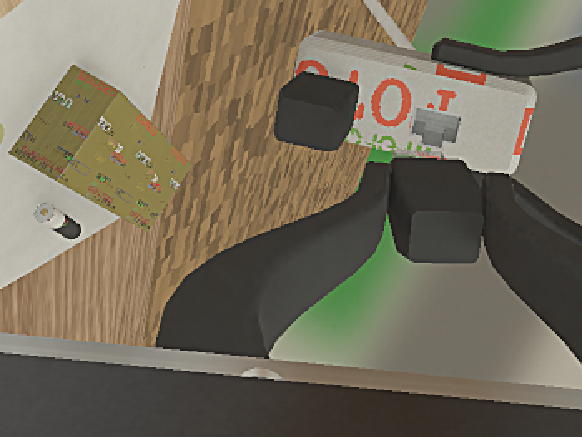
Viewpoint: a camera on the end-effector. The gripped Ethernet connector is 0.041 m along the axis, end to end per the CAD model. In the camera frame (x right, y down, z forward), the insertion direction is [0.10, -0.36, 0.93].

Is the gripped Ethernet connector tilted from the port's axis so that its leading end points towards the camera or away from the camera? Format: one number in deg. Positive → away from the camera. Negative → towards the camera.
-0.4
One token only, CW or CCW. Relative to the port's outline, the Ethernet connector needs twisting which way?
CW
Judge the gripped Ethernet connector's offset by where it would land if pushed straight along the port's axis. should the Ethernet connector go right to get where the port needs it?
yes
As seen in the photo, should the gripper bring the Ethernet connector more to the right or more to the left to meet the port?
It should bring it more to the right.
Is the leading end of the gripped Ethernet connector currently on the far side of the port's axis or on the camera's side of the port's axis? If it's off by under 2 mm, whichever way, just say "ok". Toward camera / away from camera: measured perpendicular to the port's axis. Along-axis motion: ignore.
far side
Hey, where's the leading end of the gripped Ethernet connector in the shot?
(416, 162)
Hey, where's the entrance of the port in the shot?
(436, 125)
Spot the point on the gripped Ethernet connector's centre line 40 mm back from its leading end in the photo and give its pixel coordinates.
(444, 234)
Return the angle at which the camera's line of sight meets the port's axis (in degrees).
14.7°
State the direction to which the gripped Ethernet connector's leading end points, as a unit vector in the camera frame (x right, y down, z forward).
[-0.11, -0.40, 0.91]
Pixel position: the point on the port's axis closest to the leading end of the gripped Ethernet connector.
(431, 151)
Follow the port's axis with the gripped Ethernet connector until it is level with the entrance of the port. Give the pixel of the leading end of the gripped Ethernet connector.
(422, 135)
